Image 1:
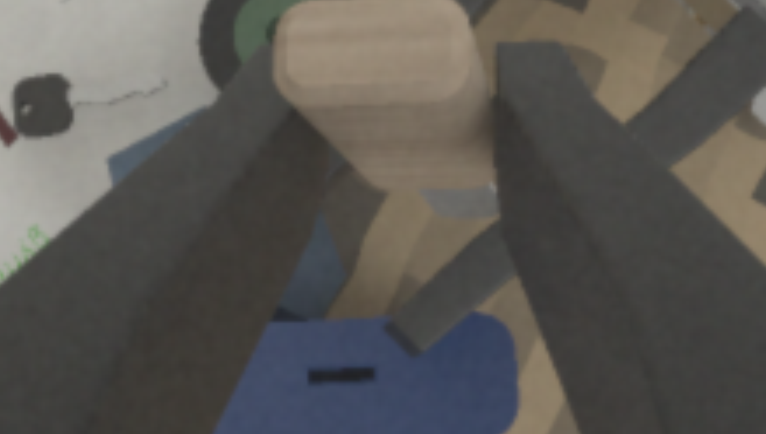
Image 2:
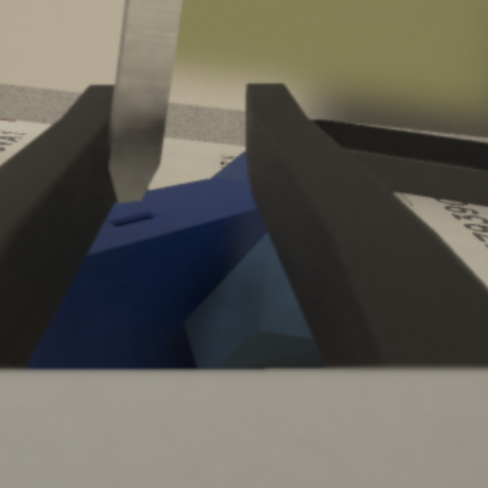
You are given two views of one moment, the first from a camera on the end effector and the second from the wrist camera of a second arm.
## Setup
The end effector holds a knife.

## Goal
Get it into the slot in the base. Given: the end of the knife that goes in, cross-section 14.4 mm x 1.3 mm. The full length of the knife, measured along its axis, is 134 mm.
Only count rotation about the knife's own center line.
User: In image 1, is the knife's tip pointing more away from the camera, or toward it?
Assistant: away
